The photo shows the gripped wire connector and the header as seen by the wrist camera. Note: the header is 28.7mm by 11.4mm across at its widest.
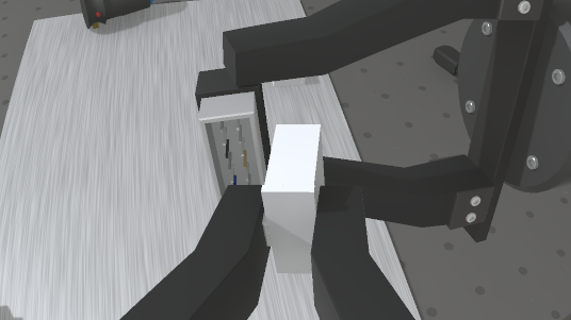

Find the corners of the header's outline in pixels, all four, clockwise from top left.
(204, 123), (249, 117), (264, 204), (224, 209)
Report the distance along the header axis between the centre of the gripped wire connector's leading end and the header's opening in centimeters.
0.3 cm
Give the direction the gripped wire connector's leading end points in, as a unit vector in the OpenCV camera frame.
[0.01, -0.76, 0.65]
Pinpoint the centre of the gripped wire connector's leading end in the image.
(302, 165)
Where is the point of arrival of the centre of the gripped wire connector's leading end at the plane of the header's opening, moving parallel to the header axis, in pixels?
(301, 159)
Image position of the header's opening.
(235, 166)
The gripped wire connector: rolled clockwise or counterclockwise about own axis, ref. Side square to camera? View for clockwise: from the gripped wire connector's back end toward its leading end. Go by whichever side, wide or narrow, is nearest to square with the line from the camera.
counterclockwise
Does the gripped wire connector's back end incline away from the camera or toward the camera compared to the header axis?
away
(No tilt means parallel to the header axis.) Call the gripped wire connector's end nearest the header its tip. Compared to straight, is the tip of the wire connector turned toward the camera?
Yes
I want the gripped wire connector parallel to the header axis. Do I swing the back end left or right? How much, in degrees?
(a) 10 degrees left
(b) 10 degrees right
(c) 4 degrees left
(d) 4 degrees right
b
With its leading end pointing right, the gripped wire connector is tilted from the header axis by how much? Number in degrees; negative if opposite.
10
